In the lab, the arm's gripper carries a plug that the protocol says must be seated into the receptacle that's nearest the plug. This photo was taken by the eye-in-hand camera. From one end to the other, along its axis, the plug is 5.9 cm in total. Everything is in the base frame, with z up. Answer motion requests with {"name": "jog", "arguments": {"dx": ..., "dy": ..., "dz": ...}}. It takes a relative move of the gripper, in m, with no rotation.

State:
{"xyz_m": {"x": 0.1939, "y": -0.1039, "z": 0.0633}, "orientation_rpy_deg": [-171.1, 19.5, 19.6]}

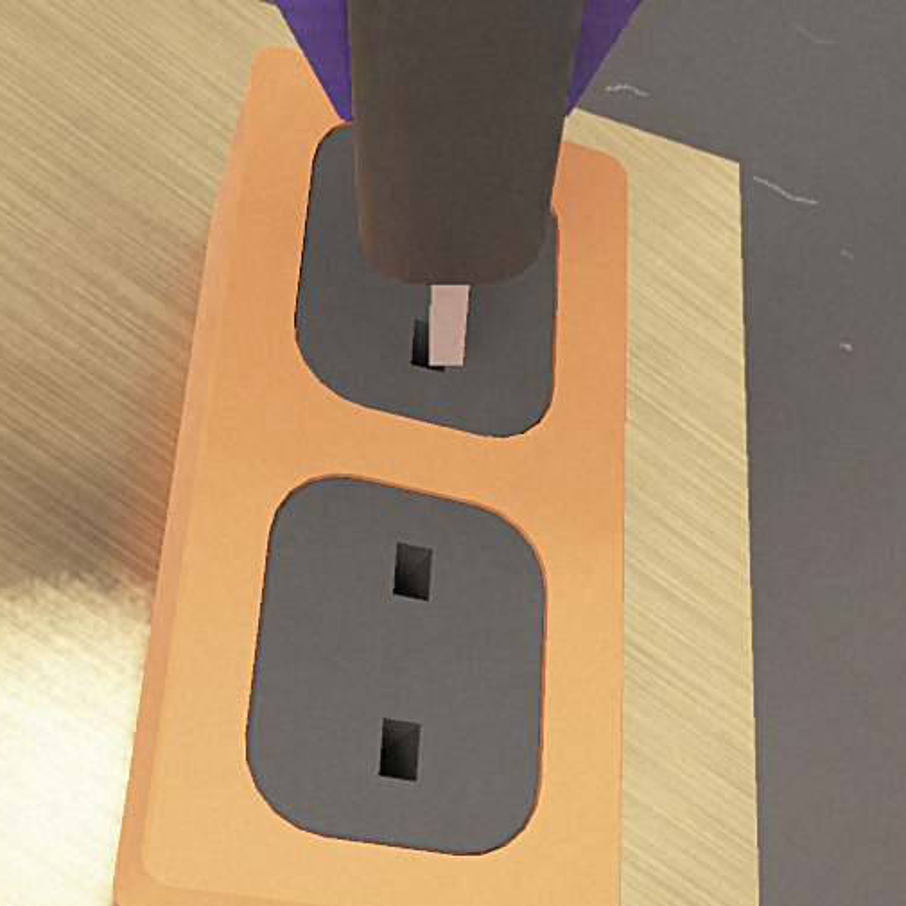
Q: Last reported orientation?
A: [-171.1, 19.5, 19.6]

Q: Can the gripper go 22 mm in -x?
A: {"name": "jog", "arguments": {"dx": -0.0220, "dy": 0.0000, "dz": 0.0000}}
